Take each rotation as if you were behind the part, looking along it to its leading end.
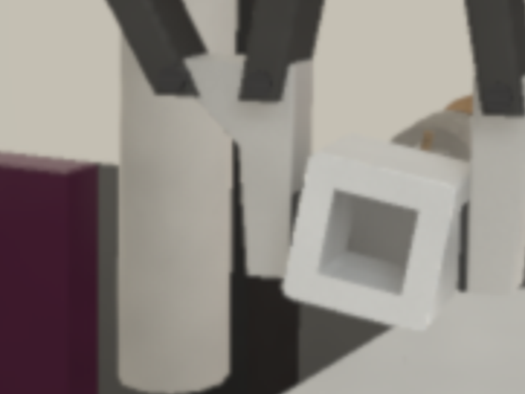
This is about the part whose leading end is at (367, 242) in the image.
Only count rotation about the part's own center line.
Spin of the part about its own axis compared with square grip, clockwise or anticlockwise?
anticlockwise
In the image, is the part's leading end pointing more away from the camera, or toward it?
toward
